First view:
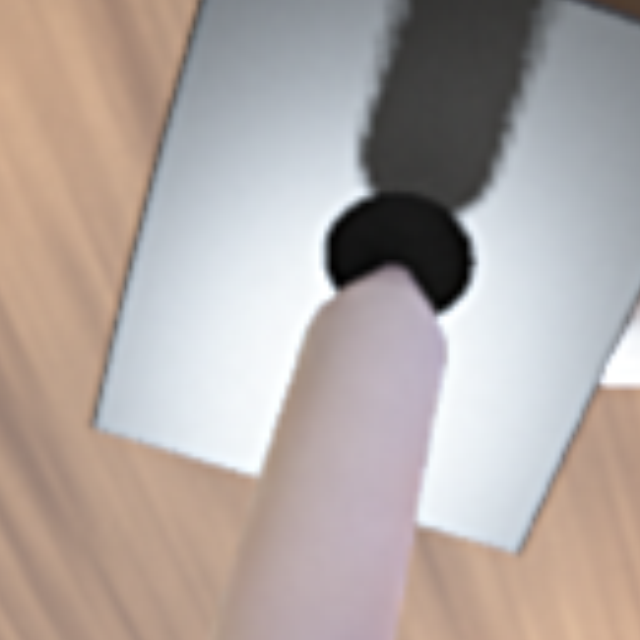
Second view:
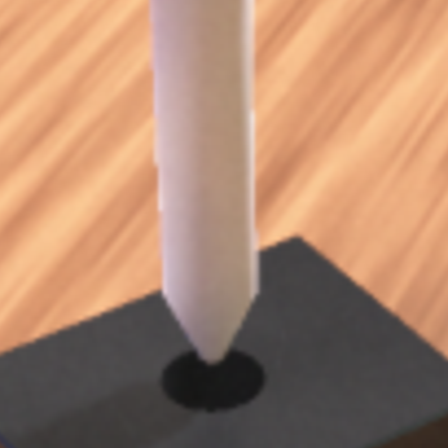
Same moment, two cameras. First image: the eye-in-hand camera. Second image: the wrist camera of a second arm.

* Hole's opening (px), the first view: (398, 259)
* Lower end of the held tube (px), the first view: (393, 282)
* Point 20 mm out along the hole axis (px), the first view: (357, 420)
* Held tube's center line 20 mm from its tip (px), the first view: (348, 450)
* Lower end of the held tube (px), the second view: (212, 355)
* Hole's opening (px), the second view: (213, 378)
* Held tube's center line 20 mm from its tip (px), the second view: (207, 198)
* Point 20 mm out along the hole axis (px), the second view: (207, 224)
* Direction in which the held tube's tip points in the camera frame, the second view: [-0.05, 0.79, 0.61]
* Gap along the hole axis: 0.003 m
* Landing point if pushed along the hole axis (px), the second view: (213, 378)
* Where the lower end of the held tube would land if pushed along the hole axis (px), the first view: (399, 259)
